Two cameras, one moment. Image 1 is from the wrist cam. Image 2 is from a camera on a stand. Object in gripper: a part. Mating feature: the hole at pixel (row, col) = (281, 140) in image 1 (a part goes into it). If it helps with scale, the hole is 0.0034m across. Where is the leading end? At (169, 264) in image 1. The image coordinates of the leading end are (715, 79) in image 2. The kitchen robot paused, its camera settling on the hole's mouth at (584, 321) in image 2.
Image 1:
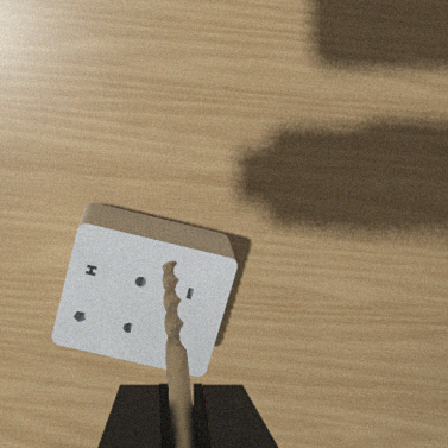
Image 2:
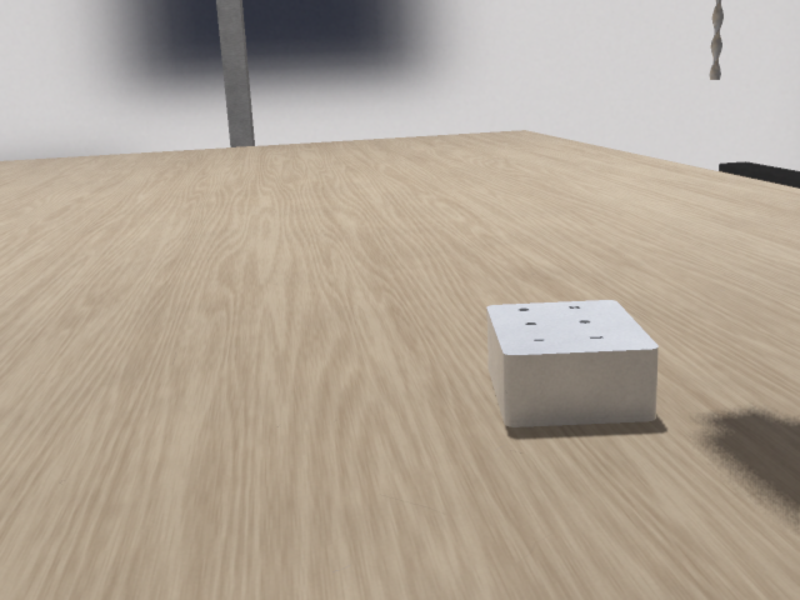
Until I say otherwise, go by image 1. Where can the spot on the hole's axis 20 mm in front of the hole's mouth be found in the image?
(139, 312)
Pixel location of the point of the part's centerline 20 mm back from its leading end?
(173, 315)
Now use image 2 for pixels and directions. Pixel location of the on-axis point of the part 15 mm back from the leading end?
(717, 25)
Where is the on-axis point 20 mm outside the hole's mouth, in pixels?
(585, 257)
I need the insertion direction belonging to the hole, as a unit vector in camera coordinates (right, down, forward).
[0.05, 0.96, 0.26]
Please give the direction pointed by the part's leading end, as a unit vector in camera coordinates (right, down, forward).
[0.05, 0.96, 0.26]
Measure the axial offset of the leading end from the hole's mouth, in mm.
70.0
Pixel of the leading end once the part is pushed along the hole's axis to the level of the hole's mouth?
(704, 314)
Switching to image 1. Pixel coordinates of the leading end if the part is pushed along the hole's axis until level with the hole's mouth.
(162, 171)
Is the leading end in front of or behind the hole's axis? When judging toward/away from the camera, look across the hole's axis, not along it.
in front
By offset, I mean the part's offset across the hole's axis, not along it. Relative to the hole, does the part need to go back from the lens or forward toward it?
Back from the lens, 36.6 mm.
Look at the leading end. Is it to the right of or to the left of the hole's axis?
right
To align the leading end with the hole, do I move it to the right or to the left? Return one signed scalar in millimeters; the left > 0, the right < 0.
7.0
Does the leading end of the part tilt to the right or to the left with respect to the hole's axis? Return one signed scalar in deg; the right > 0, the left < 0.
0
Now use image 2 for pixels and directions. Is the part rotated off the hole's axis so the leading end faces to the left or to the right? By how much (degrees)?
0°
